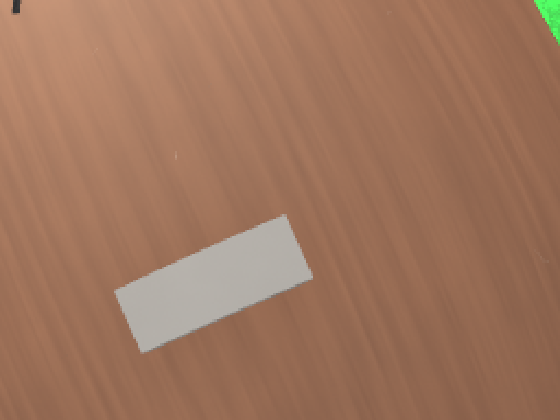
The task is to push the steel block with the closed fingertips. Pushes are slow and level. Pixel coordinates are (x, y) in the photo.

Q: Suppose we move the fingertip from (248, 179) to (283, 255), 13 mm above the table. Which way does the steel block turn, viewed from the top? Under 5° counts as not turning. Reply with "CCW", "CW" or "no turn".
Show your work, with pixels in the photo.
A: In the photo, it goes mostly down.
The center of mass is at (214, 284).
The push's line passes right of the center of mass.
Pushing down, right of the center of mass, turns it clockwise.
Answer: CW
